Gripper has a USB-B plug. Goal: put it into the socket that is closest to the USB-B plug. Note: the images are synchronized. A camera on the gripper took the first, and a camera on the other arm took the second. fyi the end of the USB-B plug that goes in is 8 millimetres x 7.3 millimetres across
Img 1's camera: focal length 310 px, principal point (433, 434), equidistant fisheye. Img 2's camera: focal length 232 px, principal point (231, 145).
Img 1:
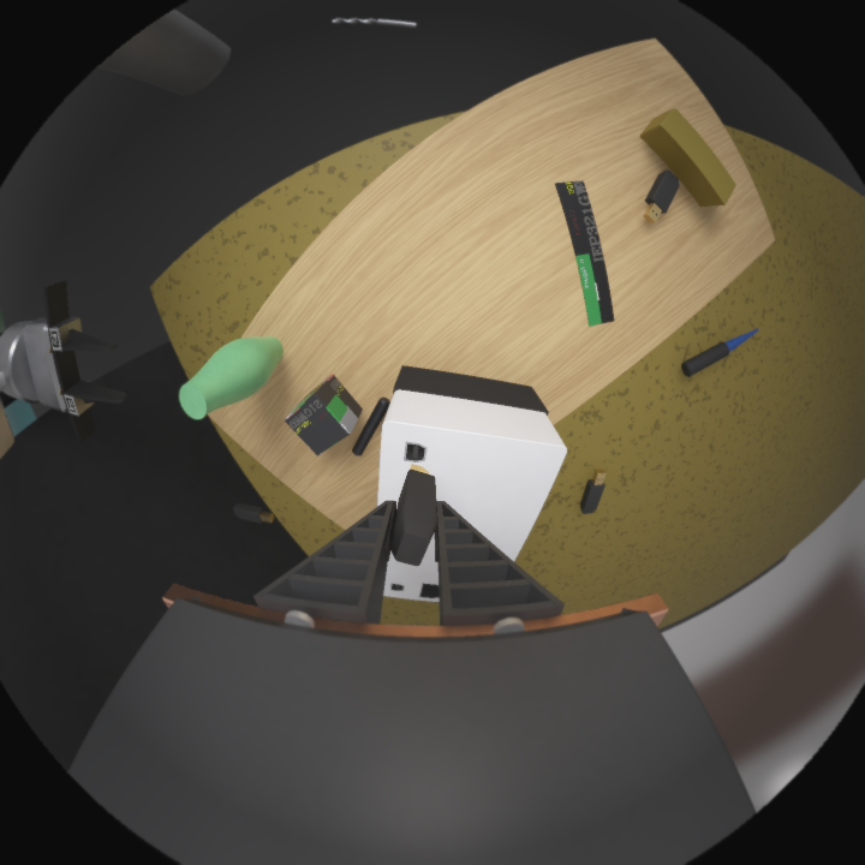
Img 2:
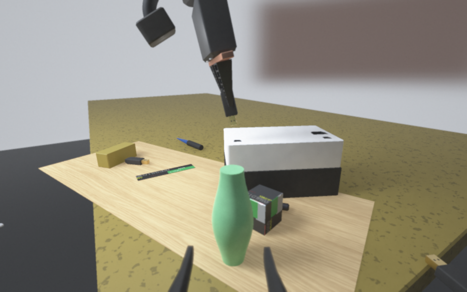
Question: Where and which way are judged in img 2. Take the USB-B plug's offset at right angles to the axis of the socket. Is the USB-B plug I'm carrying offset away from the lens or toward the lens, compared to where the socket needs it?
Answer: It's offset away from the lens.

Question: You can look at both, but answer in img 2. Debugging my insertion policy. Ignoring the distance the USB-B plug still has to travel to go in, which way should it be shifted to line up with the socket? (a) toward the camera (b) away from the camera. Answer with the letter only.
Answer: a

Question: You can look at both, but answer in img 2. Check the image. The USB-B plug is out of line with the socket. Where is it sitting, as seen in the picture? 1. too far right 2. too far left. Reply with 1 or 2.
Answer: 2

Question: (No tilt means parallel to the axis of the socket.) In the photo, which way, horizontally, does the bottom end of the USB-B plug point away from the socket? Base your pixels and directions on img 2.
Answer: Right

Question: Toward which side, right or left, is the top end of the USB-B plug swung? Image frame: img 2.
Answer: left
